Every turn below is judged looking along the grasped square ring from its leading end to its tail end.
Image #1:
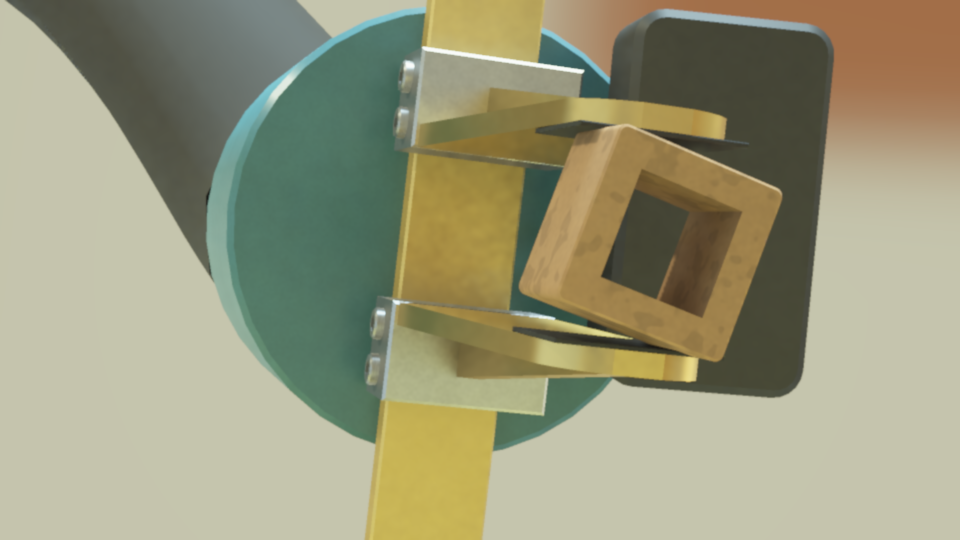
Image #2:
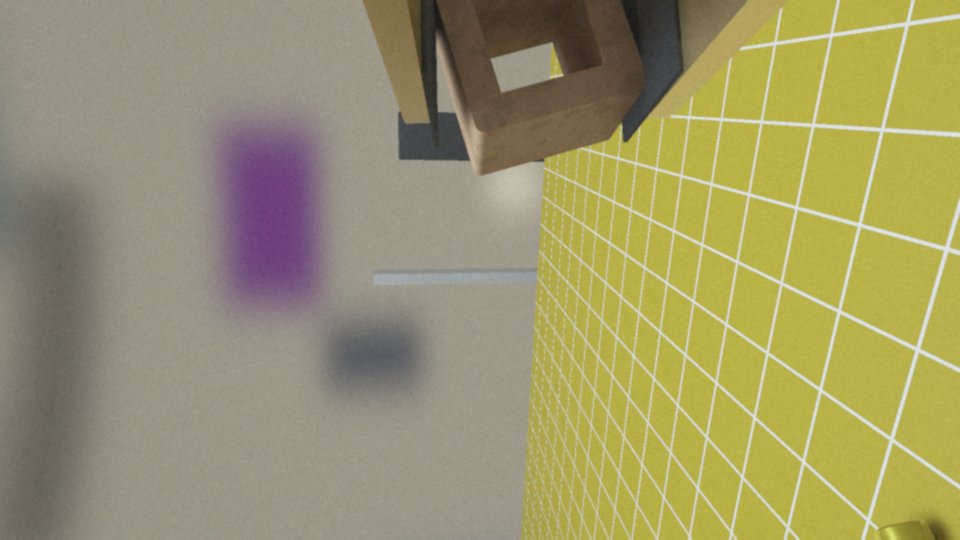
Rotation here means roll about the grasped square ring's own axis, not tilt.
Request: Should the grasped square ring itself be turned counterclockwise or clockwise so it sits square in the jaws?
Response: counterclockwise
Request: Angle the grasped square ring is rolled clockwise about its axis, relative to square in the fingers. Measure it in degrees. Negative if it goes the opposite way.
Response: +14.8
